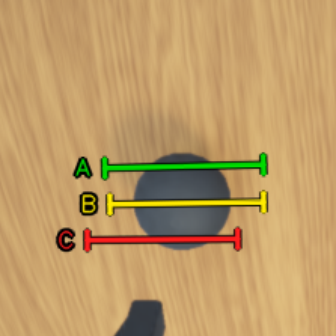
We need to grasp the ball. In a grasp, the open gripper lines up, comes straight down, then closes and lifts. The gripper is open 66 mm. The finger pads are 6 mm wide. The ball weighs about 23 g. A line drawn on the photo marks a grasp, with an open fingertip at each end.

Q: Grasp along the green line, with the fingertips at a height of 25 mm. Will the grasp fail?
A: Yes
